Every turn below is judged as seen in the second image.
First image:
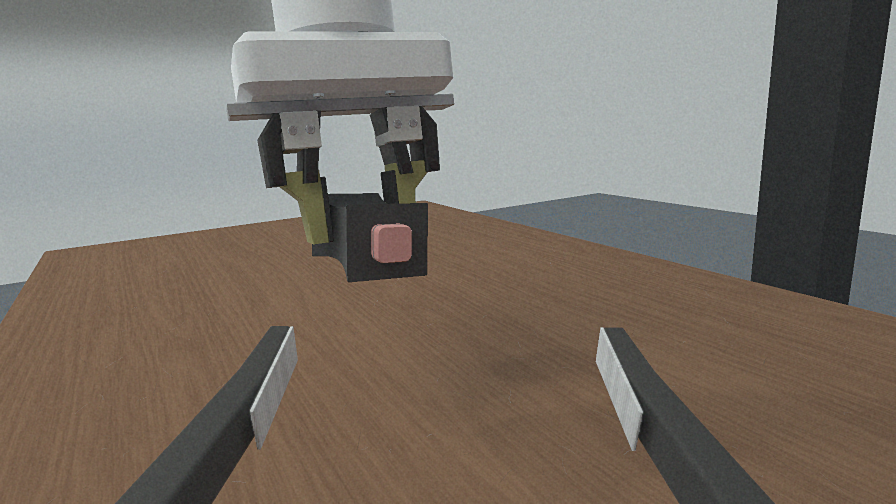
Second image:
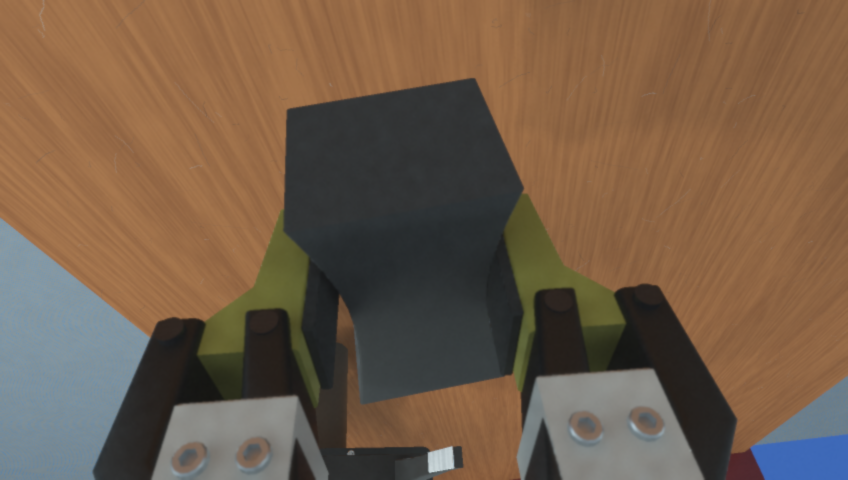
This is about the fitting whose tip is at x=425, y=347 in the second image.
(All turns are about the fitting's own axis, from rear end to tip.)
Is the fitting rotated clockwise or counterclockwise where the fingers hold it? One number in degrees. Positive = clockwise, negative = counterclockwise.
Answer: -5
